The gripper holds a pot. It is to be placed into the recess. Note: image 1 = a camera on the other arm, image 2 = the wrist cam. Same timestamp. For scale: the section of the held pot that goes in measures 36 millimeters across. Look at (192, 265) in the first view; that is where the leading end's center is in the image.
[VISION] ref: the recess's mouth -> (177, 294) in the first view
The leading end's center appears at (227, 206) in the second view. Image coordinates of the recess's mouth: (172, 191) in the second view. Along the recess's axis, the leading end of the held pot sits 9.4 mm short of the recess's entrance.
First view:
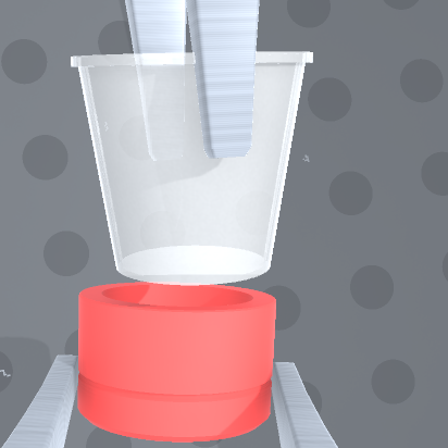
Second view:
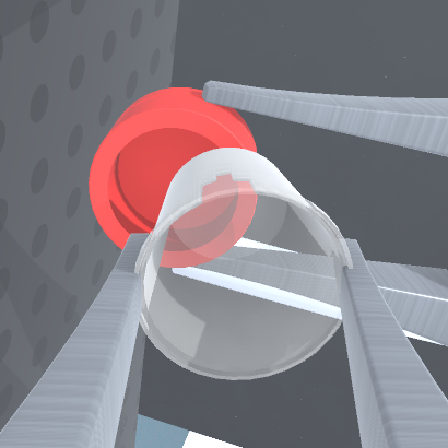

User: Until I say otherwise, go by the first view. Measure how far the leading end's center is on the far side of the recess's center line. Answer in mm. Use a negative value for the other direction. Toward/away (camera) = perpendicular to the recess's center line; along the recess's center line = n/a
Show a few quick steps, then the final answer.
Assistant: The first view: leading end at (192, 265), recess at (177, 294)
The second view: leading end at (227, 206), recess at (172, 191)
Let g be the gap along the axis, d the offset away from the first view's camera, and s the offset to the right in the first view
s ≈ 3.5 mm
In the first view it looks 7.0 mm out along the axis: 0.99 g + 0.14 d = 7.0
In the second view it looks 16.3 mm across the axis (right is positive): -1.0 d - 0.04 s = 16.3
Solving: g = 9.4 mm, d = -16.4 mm
Answer: -16.4
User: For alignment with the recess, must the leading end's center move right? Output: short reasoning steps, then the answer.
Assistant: Leading end at (192, 265), recess at (177, 294)
Gap along the axis ≈ 9.4 mm
Pushed straight in, it lands at (191, 304)
Its miss has a component of 14.2 px right
Scale that way ≈ 4.04 px/mm
Offset = 14.2 / 4.04 = 3.5 mm
Answer: No
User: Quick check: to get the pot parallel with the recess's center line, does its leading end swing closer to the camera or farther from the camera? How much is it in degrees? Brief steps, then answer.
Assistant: If it were straight, the pot would be seen about 84° from end-on
It's seen about 76° from end-on
Its rear end leans 84 - 76 = 8° closer to the camera, so its leading end points farther from the camera
Answer: Closer, 8°
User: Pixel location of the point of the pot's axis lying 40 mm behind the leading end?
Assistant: (191, 87)
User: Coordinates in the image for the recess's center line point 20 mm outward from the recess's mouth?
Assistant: (180, 216)
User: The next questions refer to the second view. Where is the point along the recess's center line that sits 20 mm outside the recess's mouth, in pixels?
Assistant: (165, 215)
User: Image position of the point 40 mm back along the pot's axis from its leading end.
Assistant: (241, 275)
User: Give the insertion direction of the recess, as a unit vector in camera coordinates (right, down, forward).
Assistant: [0.02, -0.34, 0.94]
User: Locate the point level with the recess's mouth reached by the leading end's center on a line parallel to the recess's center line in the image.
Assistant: (229, 195)
